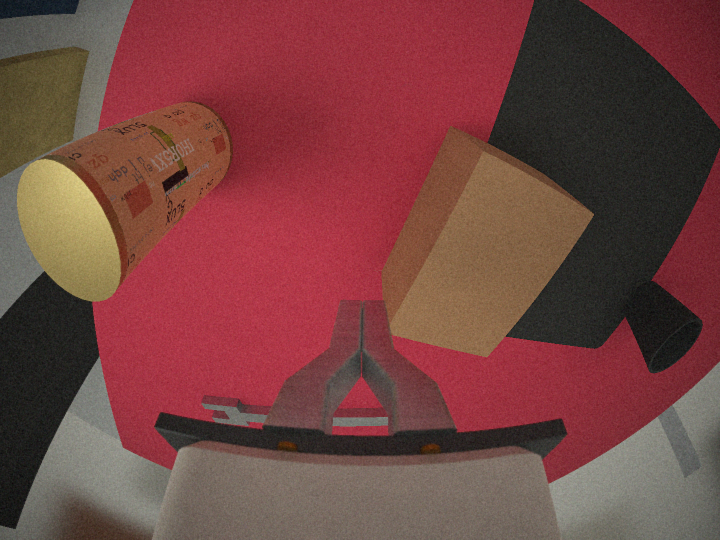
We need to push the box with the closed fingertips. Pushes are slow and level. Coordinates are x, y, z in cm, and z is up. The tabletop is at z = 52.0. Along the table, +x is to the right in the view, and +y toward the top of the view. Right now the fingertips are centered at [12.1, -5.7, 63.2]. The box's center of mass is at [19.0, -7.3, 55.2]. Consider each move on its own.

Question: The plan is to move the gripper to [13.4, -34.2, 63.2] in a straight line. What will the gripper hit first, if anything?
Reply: Nothing

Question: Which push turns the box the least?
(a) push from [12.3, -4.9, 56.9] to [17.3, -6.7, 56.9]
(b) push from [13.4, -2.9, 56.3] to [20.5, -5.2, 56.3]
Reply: (a)
